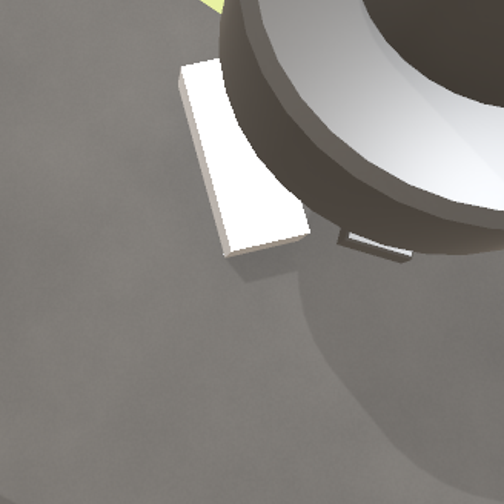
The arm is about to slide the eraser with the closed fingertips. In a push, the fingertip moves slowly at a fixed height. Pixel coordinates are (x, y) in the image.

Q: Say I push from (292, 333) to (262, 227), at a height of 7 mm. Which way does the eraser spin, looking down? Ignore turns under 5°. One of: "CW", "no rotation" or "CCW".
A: no rotation

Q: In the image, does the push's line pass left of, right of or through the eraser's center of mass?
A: Through it

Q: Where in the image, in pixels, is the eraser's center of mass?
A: (240, 154)
